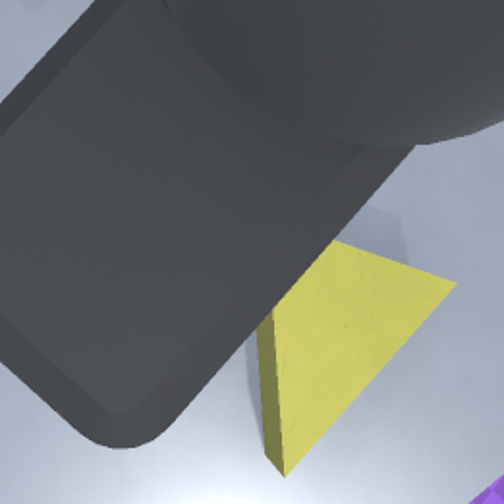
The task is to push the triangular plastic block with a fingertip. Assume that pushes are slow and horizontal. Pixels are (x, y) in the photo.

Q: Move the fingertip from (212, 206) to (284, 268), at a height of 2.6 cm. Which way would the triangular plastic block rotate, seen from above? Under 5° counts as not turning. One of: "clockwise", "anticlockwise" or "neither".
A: clockwise
